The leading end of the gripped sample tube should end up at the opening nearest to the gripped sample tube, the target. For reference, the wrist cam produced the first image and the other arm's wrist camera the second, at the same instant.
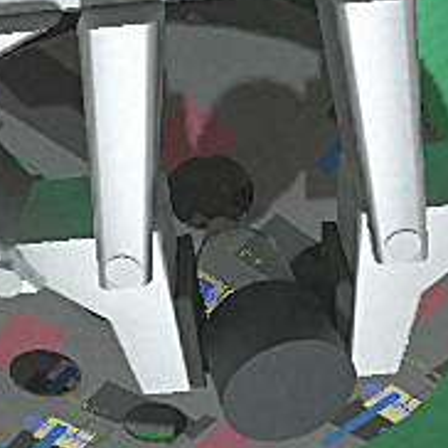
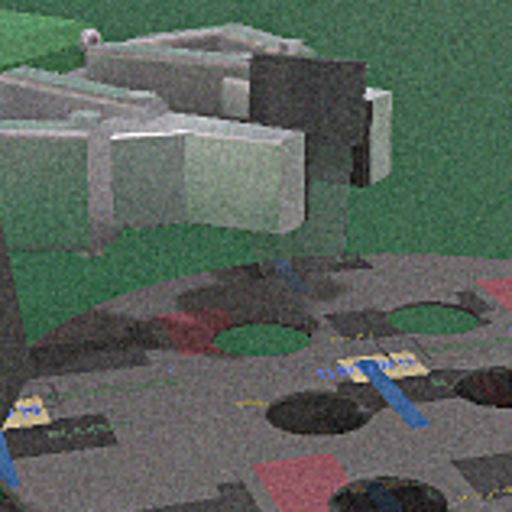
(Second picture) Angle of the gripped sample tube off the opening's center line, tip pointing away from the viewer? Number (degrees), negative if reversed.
-11
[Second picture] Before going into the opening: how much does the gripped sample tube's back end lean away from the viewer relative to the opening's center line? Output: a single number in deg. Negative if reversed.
11
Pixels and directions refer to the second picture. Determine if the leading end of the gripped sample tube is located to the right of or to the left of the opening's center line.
right
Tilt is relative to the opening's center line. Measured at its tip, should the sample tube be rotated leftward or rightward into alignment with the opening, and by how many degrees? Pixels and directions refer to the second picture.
Rightward, 3°
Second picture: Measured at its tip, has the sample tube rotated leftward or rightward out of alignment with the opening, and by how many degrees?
Leftward, 3°
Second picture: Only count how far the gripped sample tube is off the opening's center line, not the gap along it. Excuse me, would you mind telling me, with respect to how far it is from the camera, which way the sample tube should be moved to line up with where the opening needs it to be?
Farther from the camera
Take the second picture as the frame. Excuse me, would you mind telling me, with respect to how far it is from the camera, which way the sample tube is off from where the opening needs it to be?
Too near the camera
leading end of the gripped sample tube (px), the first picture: [218, 226]
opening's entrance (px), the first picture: [209, 197]
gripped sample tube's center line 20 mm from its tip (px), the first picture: [244, 286]
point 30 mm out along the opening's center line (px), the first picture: [212, 303]
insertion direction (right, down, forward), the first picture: [-0.04, -0.68, 0.73]
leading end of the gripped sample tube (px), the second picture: [293, 325]
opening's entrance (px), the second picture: [262, 333]
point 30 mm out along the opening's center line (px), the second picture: [263, 165]
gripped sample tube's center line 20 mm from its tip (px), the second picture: [300, 209]
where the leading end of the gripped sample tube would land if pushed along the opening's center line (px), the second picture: [293, 336]
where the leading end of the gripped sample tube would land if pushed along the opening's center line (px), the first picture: [218, 220]
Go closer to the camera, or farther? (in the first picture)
Closer.
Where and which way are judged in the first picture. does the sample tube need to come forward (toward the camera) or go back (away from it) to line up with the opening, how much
forward, 5.2 mm
